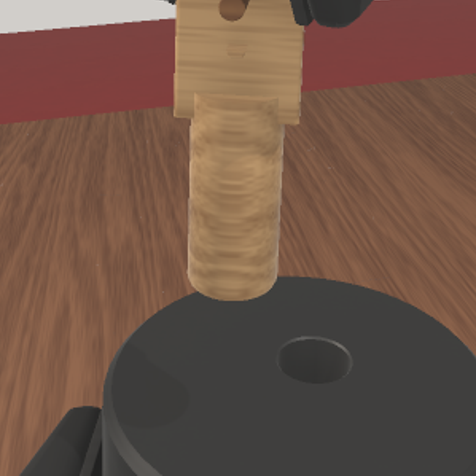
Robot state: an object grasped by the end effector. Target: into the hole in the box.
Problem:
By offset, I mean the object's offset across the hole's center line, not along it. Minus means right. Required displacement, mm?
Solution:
-11.1 mm
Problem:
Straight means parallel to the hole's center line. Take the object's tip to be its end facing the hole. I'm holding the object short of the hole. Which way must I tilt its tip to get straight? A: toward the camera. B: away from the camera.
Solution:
A
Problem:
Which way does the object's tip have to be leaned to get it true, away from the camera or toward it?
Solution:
Toward
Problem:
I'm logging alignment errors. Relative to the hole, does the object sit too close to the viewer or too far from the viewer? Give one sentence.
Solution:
It sits too close to the viewer.
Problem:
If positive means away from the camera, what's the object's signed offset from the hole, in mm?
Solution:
-20.8 mm
